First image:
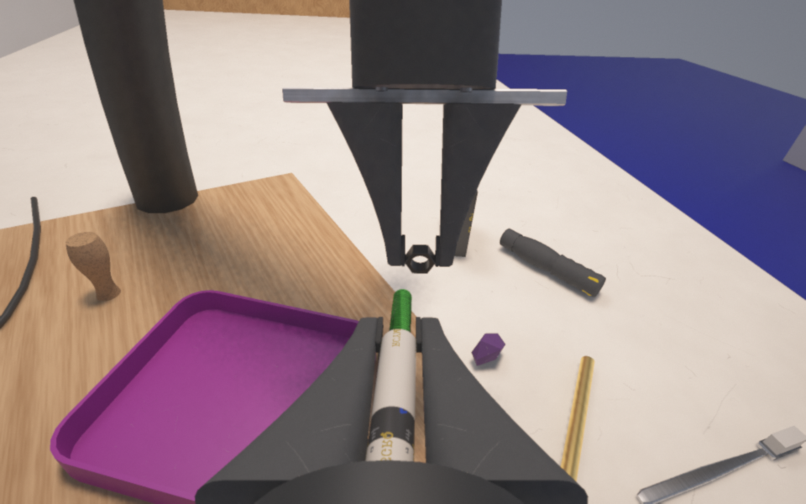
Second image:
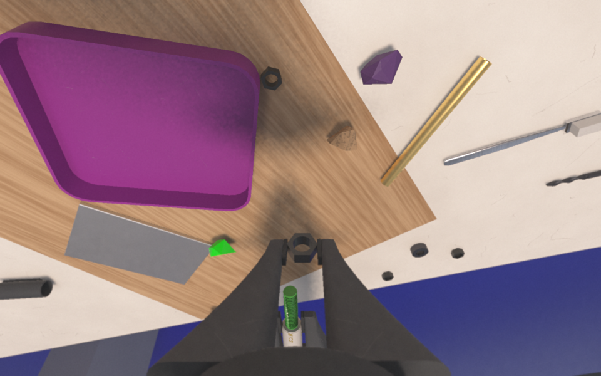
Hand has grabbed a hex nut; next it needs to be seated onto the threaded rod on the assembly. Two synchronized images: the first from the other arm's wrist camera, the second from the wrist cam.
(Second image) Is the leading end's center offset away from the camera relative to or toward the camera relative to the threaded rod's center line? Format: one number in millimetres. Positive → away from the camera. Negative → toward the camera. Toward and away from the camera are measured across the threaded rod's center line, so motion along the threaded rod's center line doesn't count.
-0.5
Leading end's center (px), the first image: (420, 263)
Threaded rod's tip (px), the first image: (402, 296)
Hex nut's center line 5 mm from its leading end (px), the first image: (420, 257)
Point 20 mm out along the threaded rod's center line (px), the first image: (404, 273)
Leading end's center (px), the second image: (302, 251)
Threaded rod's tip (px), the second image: (290, 290)
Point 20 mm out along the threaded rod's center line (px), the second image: (288, 265)
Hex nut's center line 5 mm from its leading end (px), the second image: (302, 245)
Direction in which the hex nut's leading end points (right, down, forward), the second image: [0.00, 0.73, 0.69]
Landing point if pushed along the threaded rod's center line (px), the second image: (303, 291)
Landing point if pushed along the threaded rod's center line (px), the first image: (419, 296)
